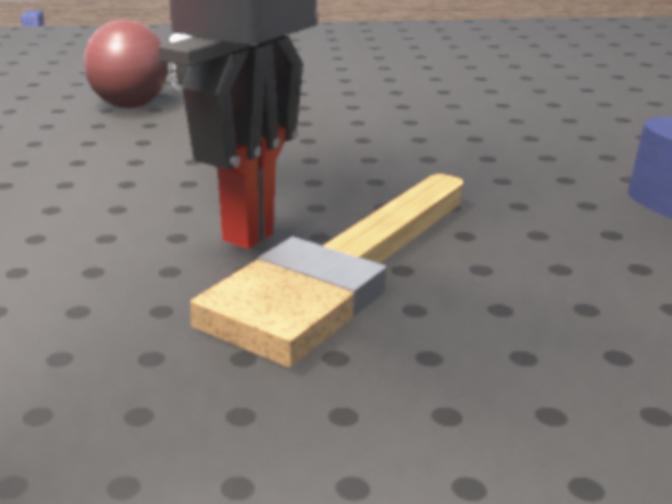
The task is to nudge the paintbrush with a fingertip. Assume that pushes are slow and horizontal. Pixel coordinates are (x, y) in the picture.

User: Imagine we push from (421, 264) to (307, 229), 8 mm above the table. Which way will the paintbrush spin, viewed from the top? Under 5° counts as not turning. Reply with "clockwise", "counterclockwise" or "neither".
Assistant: counterclockwise
